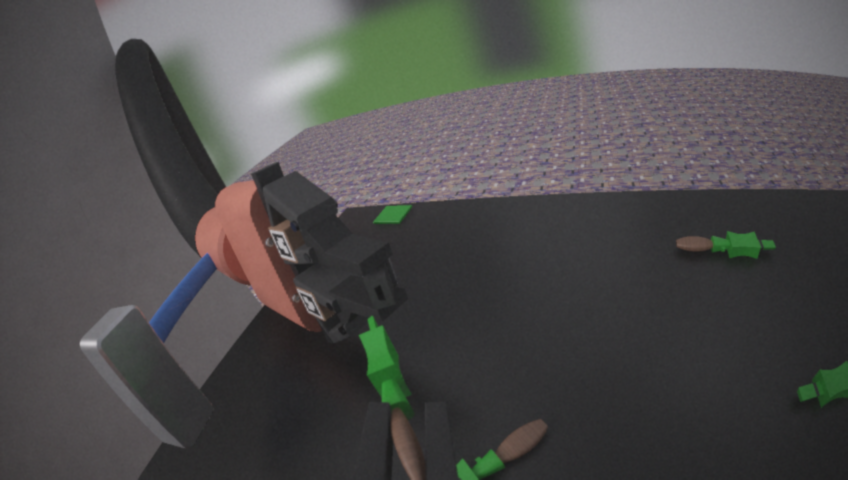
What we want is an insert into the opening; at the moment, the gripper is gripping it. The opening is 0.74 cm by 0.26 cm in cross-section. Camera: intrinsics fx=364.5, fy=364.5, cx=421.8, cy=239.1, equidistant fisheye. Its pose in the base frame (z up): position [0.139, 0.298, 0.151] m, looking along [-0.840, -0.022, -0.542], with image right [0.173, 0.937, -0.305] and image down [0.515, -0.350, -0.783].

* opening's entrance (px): [379, 293]
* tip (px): [373, 323]
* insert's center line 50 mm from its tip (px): [402, 426]
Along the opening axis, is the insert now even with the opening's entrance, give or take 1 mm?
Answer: no
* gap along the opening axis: 5 mm
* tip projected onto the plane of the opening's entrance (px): [373, 315]
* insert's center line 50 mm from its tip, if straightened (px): [376, 430]
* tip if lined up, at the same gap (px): [380, 301]
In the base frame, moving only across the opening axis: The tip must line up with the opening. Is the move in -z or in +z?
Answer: +z
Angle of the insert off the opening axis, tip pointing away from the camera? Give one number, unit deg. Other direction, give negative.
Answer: 1
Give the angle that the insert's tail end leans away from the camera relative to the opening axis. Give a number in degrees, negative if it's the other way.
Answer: -1
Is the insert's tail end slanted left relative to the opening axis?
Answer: no
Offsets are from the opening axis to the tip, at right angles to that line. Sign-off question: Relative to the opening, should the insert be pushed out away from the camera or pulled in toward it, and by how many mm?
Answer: In toward the camera, 10 mm
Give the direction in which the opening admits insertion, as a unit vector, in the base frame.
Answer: [-0.99, 0.00, -0.15]
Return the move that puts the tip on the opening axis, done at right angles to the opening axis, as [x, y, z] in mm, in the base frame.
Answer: [-1.2, 6.2, 7.9]
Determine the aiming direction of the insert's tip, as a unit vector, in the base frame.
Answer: [-0.99, -0.13, -0.11]
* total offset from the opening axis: 10 mm
